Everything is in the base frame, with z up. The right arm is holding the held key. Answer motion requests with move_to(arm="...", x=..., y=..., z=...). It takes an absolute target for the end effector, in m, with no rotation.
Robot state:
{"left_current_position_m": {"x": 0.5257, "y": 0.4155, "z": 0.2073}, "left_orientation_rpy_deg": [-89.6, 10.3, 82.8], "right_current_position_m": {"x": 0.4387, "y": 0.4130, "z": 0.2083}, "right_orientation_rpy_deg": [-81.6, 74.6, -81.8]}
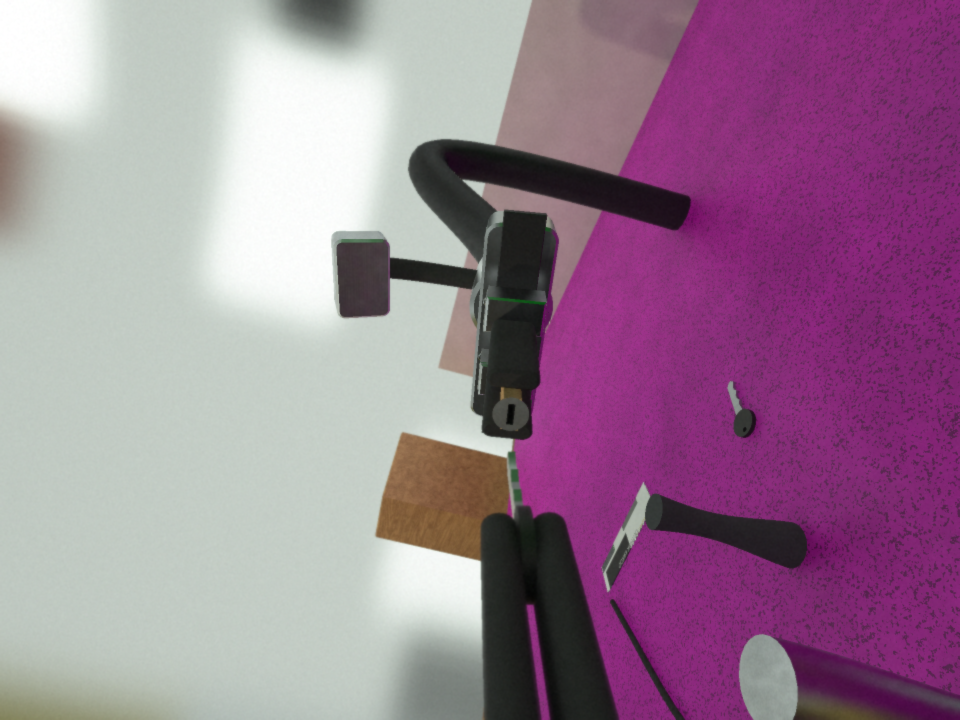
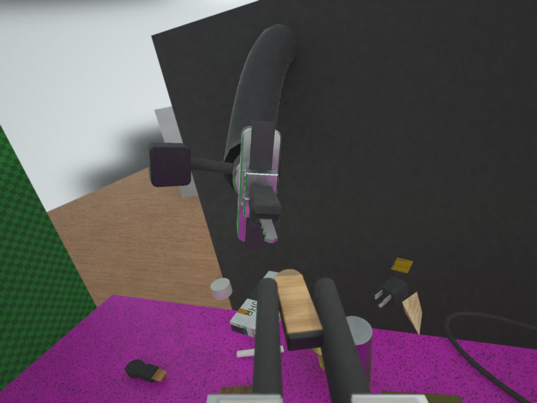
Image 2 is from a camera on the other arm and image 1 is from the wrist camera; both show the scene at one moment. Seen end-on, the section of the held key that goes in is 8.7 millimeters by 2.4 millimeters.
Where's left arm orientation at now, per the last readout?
[-89.6, 10.3, 82.8]
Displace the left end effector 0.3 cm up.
move_to(arm="left", x=0.5257, y=0.4155, z=0.2103)
